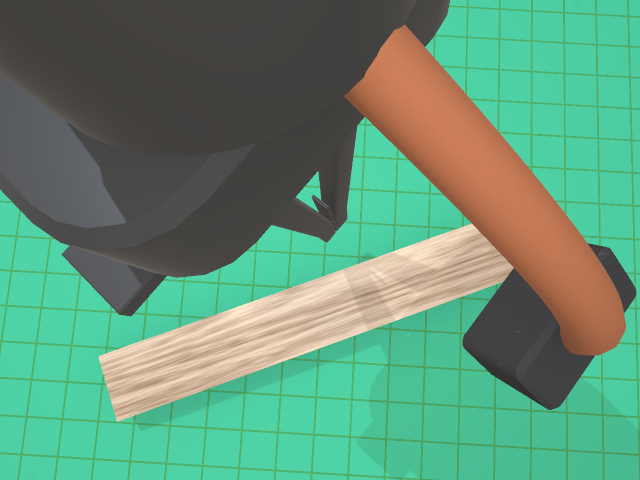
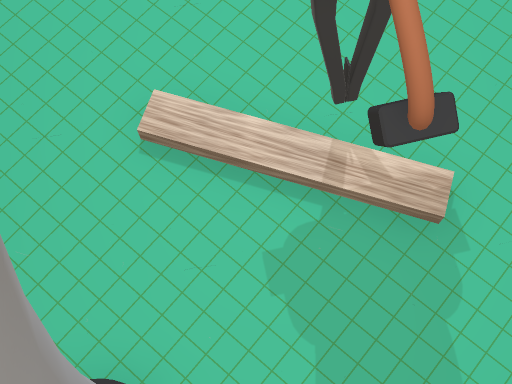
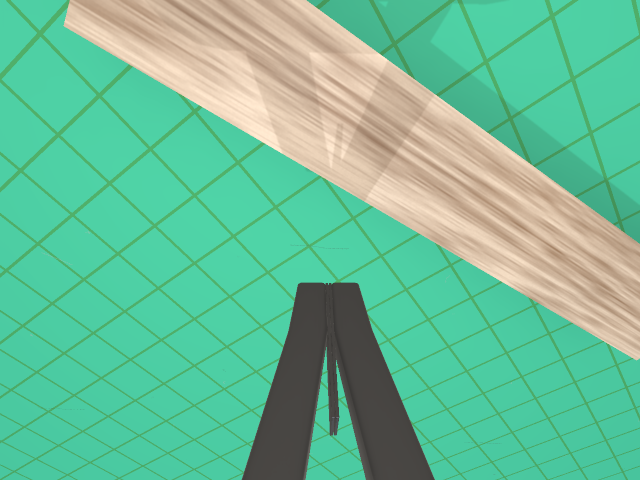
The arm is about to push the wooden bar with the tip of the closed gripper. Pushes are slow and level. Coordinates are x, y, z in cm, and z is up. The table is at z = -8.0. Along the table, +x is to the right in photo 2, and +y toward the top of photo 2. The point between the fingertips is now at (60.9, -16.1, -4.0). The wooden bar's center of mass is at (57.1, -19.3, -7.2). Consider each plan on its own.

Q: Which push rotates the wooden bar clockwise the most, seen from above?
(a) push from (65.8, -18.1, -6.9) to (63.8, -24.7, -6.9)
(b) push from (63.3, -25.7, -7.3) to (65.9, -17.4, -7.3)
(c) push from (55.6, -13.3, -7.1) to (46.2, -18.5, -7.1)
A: (a)

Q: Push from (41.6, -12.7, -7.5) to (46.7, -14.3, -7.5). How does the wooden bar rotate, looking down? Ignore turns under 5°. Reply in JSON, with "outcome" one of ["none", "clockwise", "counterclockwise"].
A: {"outcome": "none"}

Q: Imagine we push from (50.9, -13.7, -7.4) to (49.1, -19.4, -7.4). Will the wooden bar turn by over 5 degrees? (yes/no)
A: yes

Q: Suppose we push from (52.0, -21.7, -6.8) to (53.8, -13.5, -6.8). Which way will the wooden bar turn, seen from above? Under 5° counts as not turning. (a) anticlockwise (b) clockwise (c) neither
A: b

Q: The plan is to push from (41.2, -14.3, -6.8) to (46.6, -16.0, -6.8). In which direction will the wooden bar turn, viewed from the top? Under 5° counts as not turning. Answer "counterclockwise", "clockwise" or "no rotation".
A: no rotation

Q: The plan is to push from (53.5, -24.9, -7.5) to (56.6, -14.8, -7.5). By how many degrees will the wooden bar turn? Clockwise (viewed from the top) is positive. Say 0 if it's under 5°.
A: 31

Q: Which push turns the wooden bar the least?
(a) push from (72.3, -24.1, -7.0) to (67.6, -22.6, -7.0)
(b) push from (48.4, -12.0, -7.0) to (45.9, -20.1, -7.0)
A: (a)
